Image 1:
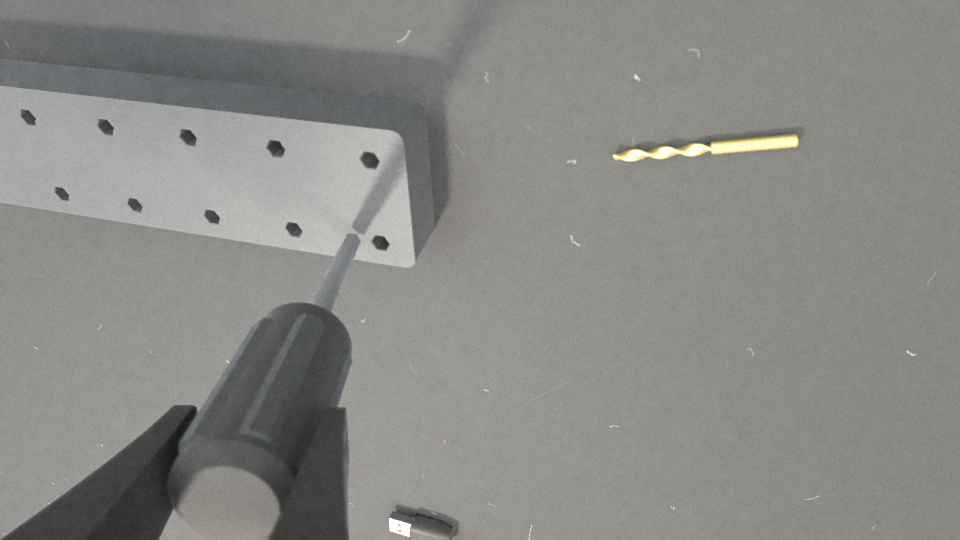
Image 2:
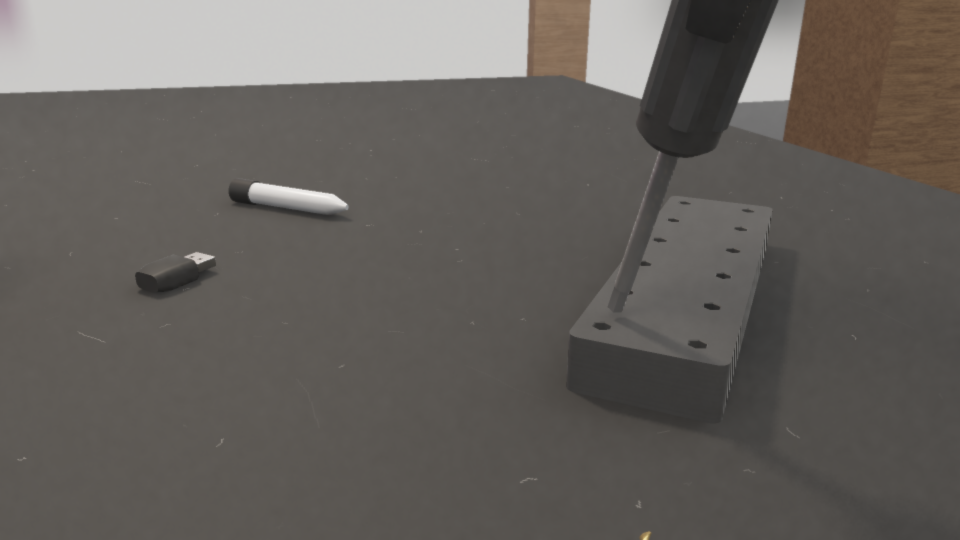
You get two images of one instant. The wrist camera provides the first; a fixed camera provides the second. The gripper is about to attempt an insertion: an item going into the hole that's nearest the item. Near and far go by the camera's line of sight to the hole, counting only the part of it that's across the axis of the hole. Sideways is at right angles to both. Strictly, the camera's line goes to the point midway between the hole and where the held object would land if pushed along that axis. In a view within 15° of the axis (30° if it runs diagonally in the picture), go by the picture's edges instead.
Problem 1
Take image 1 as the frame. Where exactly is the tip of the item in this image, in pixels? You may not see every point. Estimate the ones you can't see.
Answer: (352, 240)
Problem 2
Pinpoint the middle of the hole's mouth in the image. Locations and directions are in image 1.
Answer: (380, 243)
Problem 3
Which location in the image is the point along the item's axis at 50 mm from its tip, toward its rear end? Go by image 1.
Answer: (320, 309)
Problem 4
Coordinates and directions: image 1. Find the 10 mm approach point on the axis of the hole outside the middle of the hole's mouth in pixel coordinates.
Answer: (368, 260)
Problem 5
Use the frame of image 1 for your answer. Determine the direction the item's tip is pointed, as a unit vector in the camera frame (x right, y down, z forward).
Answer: [0.01, -0.40, 0.92]
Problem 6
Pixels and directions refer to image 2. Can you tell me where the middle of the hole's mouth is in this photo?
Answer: (602, 325)
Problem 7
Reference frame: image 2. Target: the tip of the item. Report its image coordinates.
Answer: (615, 307)
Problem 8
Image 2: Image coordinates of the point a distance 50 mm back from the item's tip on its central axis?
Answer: (657, 187)
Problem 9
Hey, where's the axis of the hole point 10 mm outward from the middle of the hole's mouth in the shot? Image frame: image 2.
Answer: (604, 297)
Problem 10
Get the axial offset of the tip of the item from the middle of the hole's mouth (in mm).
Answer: 3.4 mm
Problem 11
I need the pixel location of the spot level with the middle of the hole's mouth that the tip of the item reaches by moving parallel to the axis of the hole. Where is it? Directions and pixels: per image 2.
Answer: (614, 317)
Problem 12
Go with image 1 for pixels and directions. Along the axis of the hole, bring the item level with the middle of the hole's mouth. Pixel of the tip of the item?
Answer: (356, 234)
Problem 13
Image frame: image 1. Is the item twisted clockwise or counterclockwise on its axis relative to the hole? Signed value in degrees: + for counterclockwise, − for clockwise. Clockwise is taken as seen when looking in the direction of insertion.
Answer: 0
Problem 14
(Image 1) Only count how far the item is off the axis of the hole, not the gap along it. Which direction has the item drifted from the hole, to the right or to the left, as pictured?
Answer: It has drifted to the left.
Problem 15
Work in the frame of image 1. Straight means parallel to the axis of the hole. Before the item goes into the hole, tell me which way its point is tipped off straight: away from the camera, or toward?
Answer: Away
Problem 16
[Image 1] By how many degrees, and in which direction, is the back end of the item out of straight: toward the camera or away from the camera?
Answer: 21°, toward the camera
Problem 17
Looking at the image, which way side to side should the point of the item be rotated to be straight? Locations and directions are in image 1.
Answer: Right
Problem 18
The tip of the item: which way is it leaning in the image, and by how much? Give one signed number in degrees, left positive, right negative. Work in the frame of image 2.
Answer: 10°
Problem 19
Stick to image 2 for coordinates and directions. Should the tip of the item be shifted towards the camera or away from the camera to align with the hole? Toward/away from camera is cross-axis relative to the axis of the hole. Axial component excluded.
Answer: Towards
